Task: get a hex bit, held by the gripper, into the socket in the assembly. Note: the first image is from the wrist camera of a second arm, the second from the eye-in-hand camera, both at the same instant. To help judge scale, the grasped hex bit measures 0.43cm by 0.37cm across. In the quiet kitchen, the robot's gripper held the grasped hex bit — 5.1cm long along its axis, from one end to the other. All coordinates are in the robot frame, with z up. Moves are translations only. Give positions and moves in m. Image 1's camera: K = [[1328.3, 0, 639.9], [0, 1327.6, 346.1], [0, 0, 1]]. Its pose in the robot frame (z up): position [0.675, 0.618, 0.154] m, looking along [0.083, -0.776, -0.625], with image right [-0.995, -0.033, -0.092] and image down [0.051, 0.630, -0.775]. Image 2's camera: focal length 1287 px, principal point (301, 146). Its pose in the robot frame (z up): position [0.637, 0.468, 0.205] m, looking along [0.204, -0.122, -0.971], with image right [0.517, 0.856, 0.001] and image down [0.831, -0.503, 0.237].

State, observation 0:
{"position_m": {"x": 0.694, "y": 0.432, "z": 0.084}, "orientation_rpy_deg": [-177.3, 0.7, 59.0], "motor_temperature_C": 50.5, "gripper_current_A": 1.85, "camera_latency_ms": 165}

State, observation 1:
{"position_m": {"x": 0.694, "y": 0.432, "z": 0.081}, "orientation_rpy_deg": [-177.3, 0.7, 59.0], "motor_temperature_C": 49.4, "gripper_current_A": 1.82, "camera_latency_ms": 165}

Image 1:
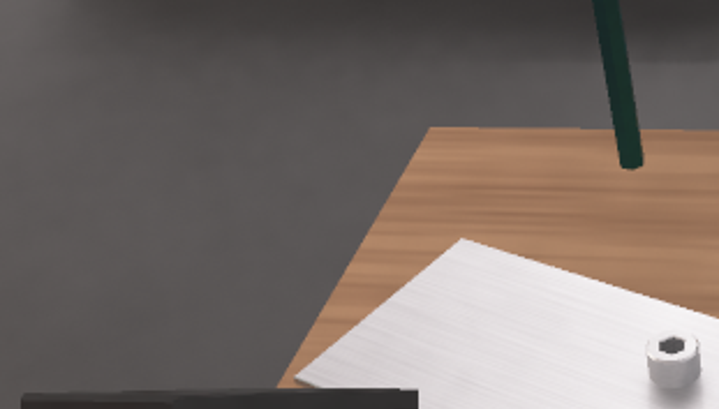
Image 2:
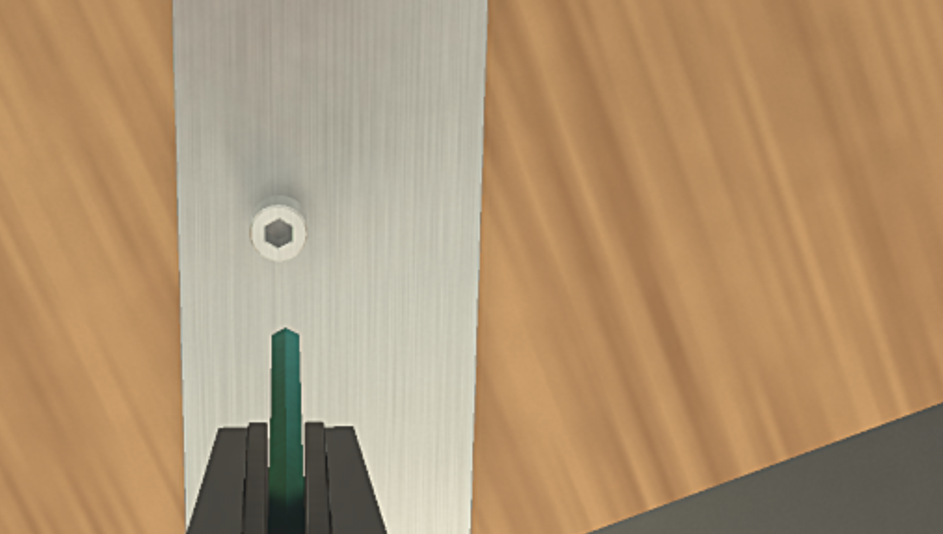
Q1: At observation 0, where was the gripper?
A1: {"x": 0.694, "y": 0.432, "z": 0.084}
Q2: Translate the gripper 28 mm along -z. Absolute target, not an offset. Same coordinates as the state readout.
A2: {"x": 0.694, "y": 0.432, "z": 0.053}
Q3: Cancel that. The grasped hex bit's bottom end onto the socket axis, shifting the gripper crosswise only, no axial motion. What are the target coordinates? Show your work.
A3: Now at {"x": 0.694, "y": 0.432, "z": 0.081}
Move by {"x": -0.004, "y": 0.000, "z": 0.000}
x: 0.694 - 0.004 = 0.690
y: 0.432 + 0.000 = 0.432
z: 0.081 + 0.000 = 0.081
=> {"x": 0.690, "y": 0.432, "z": 0.081}
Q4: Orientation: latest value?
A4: [-177.3, 0.7, 59.0]
